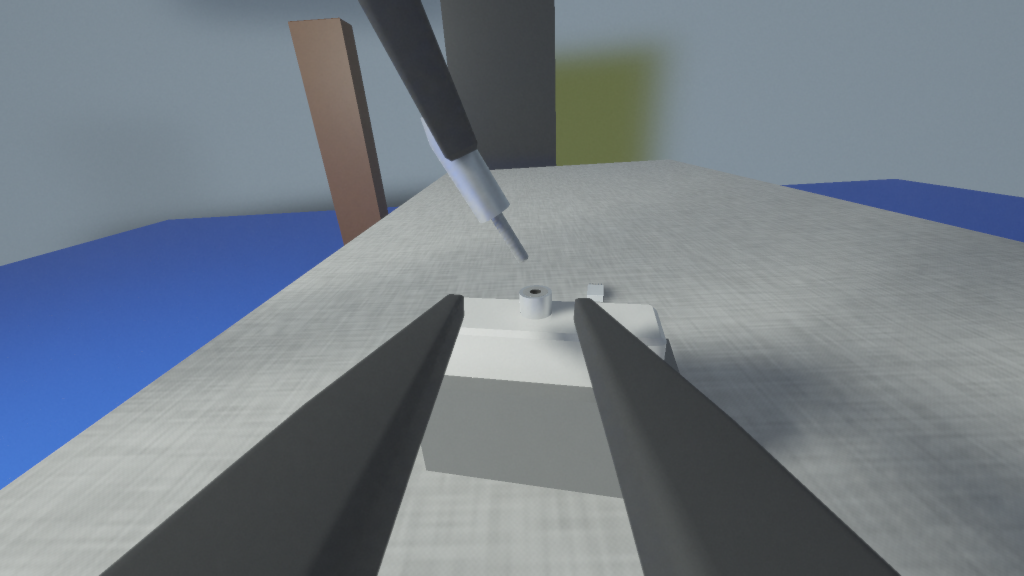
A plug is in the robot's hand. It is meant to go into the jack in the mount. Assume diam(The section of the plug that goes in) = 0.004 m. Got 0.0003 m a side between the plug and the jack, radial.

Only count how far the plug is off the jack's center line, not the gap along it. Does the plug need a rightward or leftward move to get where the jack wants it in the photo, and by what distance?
Rightward, 4 mm
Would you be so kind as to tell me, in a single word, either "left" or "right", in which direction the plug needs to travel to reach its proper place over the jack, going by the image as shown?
right
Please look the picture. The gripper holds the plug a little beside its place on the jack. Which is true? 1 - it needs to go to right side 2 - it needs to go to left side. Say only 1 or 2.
1
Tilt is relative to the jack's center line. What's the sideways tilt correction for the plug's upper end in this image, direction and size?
Right, 27.5°
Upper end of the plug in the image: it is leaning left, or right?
left
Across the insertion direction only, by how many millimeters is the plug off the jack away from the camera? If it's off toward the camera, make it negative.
-22 mm
